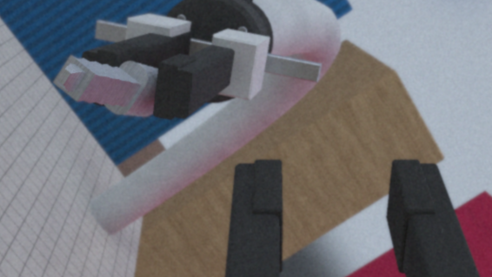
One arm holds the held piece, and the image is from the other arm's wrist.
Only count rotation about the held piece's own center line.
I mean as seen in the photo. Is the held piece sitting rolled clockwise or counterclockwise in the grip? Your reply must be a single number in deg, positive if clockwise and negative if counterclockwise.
25
